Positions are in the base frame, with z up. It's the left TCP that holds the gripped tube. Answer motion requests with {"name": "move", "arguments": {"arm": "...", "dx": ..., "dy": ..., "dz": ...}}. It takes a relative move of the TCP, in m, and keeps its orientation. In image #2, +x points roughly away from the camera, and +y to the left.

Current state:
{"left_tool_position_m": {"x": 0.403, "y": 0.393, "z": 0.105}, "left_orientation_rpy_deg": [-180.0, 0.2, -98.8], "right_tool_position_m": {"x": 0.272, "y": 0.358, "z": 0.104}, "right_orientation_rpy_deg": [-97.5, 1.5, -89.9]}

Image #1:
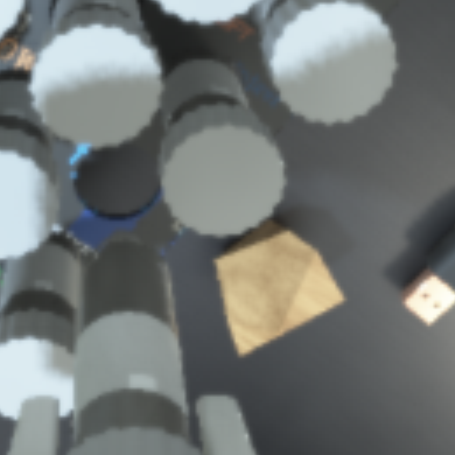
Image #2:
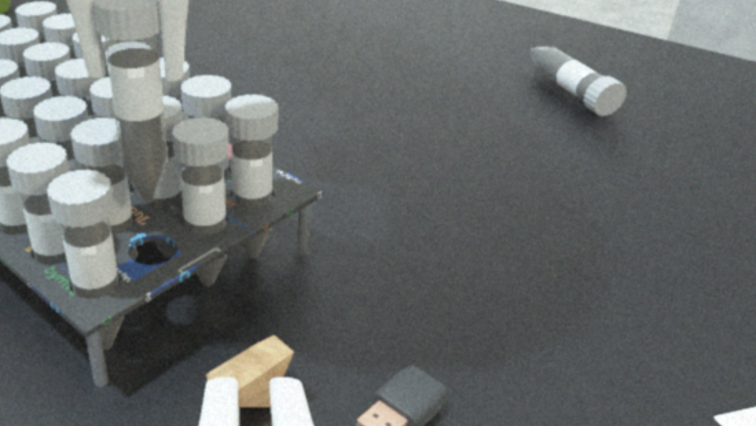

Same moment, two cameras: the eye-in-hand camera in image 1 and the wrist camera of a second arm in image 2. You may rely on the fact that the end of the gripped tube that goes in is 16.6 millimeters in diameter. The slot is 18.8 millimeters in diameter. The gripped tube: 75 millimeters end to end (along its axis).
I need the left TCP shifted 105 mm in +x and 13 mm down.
{"name": "move", "arguments": {"arm": "left", "dx": 0.105, "dy": 0.000, "dz": -0.013}}
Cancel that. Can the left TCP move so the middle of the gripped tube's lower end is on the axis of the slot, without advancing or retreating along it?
{"name": "move", "arguments": {"arm": "left", "dx": 0.000, "dy": 0.000, "dz": 0.000}}
